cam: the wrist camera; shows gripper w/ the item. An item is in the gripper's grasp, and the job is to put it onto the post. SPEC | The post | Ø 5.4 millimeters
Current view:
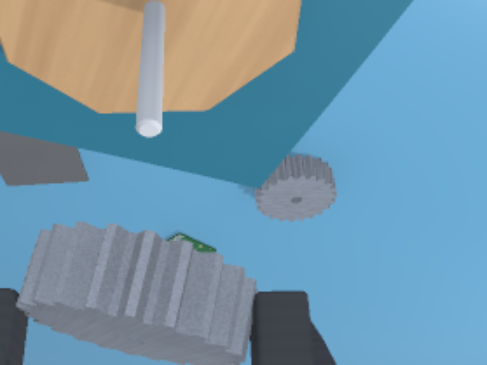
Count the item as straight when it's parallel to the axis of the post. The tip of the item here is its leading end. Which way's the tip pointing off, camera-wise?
Toward the camera.
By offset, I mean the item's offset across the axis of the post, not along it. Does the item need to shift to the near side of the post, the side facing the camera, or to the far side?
near
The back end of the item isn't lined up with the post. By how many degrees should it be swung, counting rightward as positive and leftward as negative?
+11°
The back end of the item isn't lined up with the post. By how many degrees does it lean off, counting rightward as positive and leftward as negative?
-11°
